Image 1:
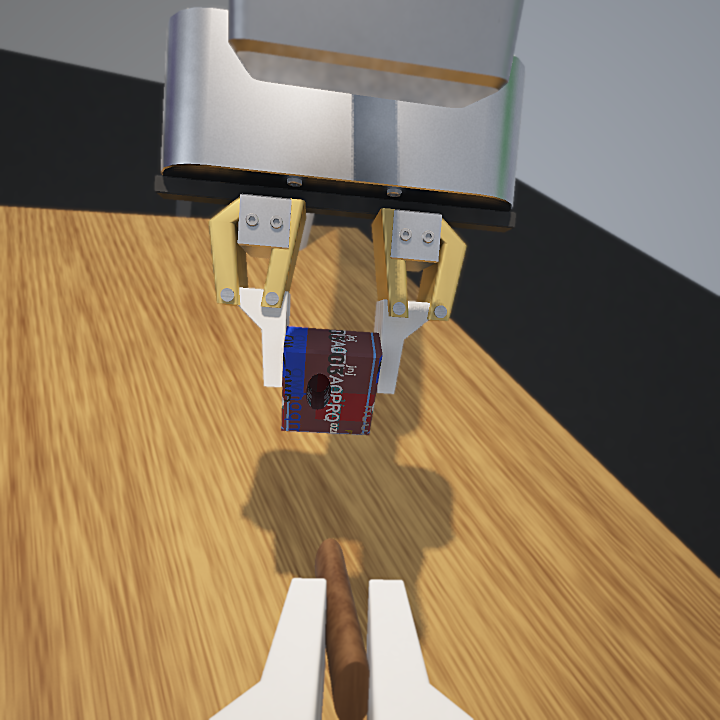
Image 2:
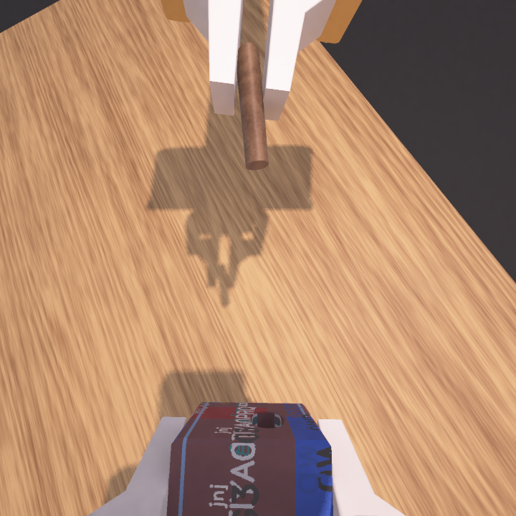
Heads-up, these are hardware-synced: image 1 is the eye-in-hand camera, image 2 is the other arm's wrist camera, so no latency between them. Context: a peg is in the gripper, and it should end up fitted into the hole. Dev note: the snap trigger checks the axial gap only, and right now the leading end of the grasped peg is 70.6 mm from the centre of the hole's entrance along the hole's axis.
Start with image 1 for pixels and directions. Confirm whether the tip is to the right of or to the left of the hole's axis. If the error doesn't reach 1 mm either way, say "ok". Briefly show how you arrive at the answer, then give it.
Tip at (329, 564), hole at (318, 392)
Gap along the axis ≈ 70.6 mm
Pushed straight in, it lands at (330, 383)
Its miss has a component of 11.5 px right
Scale that way ≈ 2.79 px/mm
Offset = 11.5 / 2.79 = 4.1 mm
Answer: right
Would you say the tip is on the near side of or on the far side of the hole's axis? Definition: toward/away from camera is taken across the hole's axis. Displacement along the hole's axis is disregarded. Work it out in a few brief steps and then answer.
Image 1: tip at (329, 564), hole at (318, 392)
Image 2: tip at (257, 165), hole at (267, 418)
Let g be the gap along the axis, d the offset away from image 1's camera, and s the offset to the right in image 1
s ≈ 4.1 mm
In image 1 it looks 39.4 mm out along the axis: 0.61 g + 0.8 d - 0.02 s = 39.4
In image 2 it looks 67.4 mm out along the axis: 0.97 g + 0.24 d - 0.02 s = 67.4
Solving: g = 70.7 mm, d = -4.6 mm
Answer: near side
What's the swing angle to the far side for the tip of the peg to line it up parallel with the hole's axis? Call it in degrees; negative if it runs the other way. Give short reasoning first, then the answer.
If it were straight, the peg would be seen about 57° from end-on
It's seen about 41° from end-on
Its tail end leans 57 - 41 = 16° to the near side, so its tip points to the far side
Answer: -16
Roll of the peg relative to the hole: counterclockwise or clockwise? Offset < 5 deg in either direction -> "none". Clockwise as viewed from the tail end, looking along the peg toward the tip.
none
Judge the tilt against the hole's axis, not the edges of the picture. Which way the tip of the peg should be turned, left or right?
It should be turned to the right.
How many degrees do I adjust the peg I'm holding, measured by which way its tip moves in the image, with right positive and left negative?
7°
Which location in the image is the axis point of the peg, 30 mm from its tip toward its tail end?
(352, 689)
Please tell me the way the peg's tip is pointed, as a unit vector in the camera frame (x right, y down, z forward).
[-0.19, -0.29, 0.94]
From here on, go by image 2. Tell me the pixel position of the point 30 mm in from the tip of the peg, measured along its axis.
(247, 59)
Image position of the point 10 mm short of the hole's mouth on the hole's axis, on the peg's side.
(267, 379)
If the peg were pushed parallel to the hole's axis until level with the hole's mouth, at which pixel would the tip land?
(252, 423)
